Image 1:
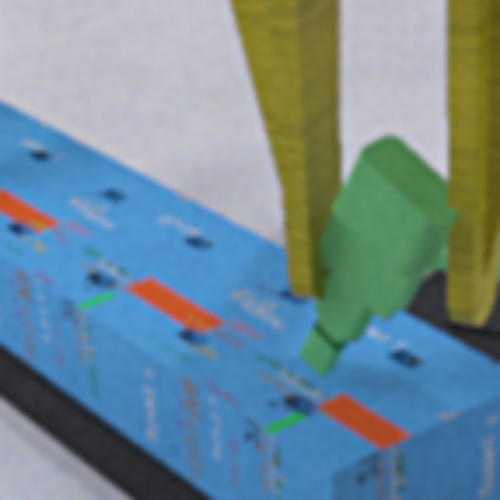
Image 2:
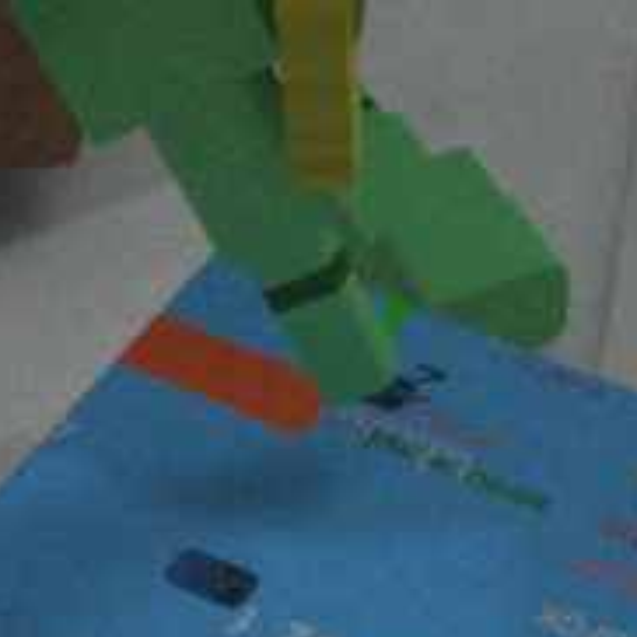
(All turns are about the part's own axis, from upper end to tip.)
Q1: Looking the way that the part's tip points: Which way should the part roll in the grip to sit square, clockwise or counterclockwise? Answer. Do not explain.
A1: Counterclockwise
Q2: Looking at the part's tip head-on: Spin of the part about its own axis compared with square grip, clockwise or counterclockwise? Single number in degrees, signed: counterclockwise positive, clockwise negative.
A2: 21
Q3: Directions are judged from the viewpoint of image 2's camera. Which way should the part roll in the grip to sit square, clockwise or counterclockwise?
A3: Counterclockwise
